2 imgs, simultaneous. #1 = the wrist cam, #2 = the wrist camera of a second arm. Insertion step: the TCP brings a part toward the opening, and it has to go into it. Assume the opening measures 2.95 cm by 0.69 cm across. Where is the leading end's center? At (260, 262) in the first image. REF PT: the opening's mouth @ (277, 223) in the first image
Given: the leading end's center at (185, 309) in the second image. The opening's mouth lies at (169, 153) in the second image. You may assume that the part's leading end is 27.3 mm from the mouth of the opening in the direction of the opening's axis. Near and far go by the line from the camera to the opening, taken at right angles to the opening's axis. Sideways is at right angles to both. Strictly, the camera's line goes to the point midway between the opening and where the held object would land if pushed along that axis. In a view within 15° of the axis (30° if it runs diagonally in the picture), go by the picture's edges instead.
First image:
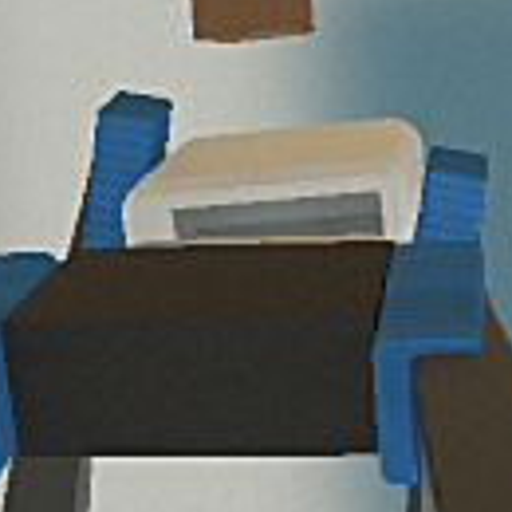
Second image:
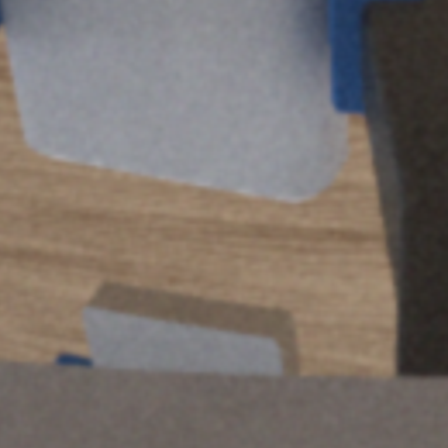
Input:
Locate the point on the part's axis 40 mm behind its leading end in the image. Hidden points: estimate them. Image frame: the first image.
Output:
(191, 382)

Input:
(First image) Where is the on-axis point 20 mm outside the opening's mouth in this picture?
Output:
(254, 262)

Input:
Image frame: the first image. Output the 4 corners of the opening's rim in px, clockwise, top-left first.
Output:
(171, 209), (380, 190), (385, 238), (178, 256)

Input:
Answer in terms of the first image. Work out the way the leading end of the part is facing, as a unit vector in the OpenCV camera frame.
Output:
[-0.01, -0.27, 0.96]

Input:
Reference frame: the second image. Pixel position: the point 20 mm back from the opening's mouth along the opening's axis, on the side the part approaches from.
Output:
(187, 279)

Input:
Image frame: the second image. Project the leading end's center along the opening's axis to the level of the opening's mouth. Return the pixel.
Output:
(160, 143)

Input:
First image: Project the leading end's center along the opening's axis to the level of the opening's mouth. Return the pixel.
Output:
(291, 209)

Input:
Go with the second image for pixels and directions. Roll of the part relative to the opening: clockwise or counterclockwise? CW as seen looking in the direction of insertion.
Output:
Clockwise

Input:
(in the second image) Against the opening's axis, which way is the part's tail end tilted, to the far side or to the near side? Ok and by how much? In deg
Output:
Near side, 1 degree

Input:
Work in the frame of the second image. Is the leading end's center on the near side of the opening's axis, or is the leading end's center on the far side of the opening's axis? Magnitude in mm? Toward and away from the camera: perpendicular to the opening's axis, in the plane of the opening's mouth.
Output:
Far side, 2.7 mm

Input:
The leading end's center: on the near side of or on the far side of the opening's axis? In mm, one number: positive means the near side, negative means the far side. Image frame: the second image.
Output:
-2.7

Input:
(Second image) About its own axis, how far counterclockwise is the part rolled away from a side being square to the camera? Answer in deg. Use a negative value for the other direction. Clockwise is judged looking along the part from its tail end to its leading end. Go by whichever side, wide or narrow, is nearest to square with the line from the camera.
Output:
27
